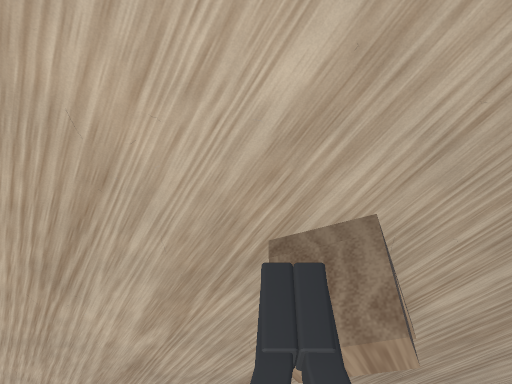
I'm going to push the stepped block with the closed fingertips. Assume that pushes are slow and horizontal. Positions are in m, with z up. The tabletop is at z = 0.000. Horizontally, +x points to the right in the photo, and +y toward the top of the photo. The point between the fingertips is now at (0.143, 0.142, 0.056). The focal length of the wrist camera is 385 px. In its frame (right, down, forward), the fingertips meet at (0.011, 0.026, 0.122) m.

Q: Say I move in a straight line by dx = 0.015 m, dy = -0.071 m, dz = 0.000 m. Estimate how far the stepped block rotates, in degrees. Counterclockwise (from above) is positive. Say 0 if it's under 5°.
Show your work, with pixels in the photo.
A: The push goes from (291, 275) to (313, 356).
In the photo, it goes mostly down.
The center of mass is at (346, 302). Projected to the push's height, it's at (357, 368).
The push's line passes left of the center of mass.
Pushing down, left of the center of mass, turns it counterclockwise.
Answer: 10
